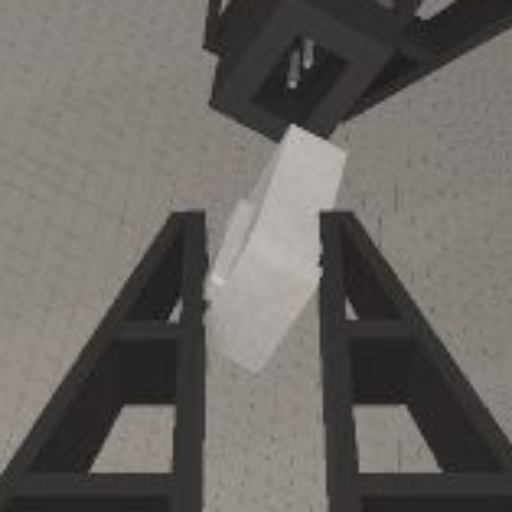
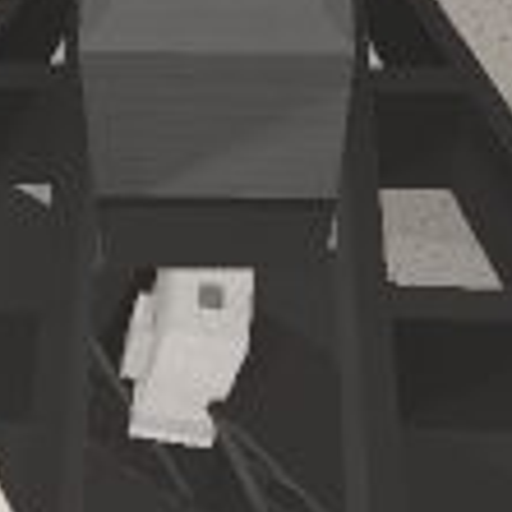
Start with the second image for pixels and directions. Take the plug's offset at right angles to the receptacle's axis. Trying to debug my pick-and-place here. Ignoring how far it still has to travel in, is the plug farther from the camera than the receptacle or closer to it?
Closer
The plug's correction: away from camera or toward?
Away from the camera.
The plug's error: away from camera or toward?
Toward the camera.
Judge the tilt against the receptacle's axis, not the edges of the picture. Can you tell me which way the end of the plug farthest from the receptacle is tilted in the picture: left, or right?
Left
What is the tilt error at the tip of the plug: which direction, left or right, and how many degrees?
Right, 8.0°
